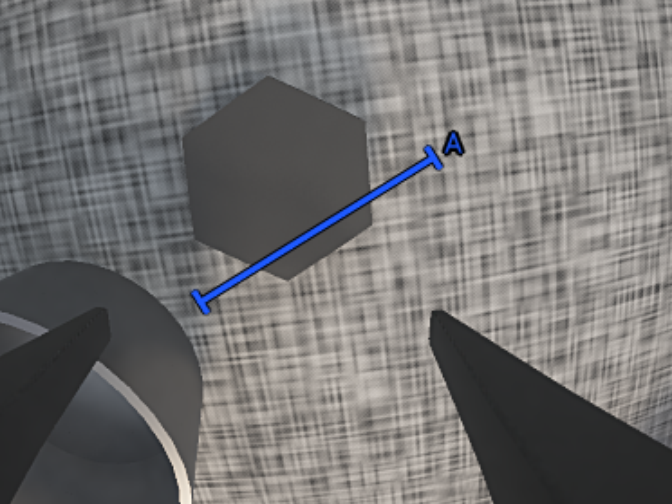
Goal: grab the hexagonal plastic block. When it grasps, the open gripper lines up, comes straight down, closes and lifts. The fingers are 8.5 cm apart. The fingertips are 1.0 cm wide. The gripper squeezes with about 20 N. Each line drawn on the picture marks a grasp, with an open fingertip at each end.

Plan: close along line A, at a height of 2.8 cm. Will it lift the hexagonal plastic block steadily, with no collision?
No
